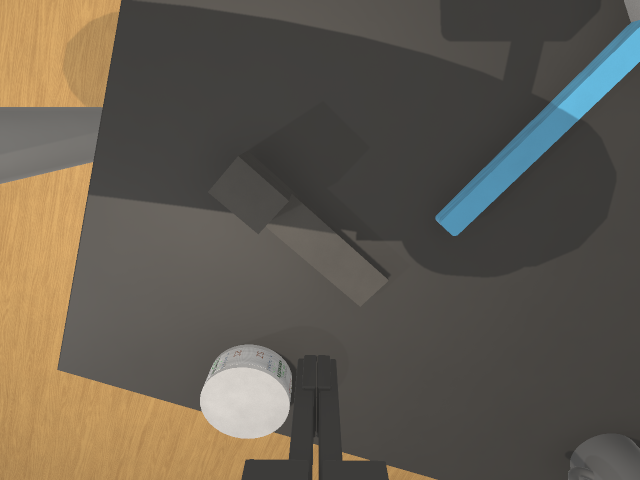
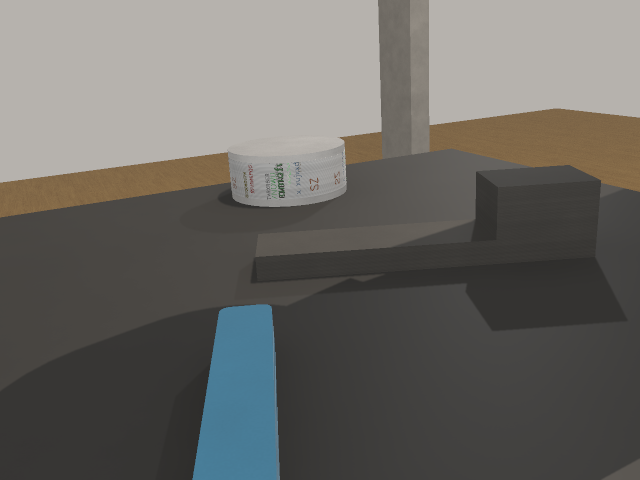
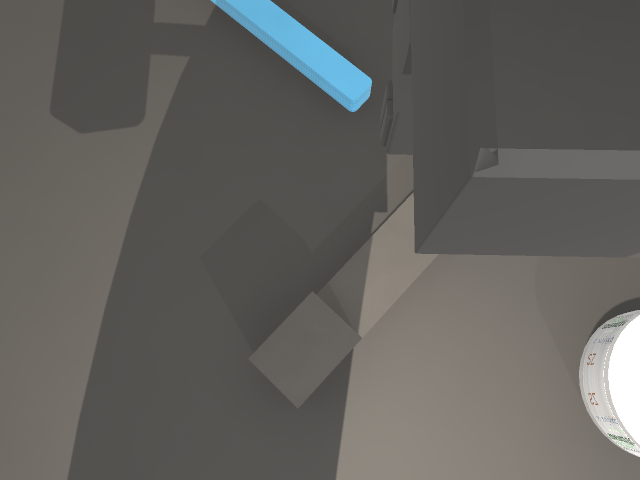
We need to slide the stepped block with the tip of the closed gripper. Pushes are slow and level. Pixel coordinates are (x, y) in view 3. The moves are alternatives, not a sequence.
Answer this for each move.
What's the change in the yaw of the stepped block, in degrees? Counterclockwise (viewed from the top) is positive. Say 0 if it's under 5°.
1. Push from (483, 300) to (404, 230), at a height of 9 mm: 22
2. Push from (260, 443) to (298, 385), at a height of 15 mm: 0
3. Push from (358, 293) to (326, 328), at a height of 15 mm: 0
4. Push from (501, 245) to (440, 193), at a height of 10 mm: 17
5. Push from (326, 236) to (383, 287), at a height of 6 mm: -28
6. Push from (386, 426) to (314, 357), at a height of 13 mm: -15
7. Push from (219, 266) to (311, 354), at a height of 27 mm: 21
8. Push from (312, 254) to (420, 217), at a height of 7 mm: -13
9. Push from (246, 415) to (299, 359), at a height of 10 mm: 0
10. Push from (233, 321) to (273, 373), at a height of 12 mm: 15
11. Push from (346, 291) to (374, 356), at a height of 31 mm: 0
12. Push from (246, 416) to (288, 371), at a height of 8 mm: 0
